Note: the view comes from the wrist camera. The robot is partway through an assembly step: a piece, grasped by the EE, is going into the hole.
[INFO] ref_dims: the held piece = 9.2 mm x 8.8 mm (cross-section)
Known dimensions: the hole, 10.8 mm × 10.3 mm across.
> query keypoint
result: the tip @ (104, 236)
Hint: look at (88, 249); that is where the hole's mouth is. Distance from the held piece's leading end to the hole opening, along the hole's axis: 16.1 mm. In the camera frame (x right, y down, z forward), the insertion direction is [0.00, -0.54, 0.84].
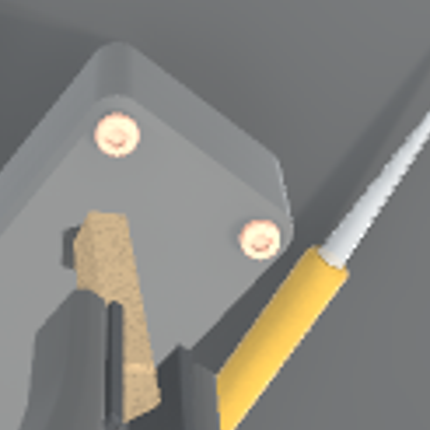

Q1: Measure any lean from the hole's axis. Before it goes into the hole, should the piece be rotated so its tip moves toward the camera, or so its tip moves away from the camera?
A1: It should be rotated so its tip moves toward the camera.
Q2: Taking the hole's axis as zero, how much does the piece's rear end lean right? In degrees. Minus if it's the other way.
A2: 4
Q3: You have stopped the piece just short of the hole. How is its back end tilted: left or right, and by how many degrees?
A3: Right, 4°
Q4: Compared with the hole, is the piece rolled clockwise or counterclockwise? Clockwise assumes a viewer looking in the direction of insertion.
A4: Clockwise
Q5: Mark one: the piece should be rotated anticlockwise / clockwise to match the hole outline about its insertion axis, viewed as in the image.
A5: anticlockwise
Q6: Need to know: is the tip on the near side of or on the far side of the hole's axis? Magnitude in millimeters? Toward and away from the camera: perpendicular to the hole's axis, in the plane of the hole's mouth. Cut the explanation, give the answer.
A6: 11 mm to the near side
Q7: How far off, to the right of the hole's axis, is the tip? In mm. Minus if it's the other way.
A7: 2
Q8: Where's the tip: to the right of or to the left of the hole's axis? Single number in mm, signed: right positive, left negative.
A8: 2
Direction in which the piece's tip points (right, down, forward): [-0.07, -0.49, 0.87]
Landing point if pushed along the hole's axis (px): (105, 191)
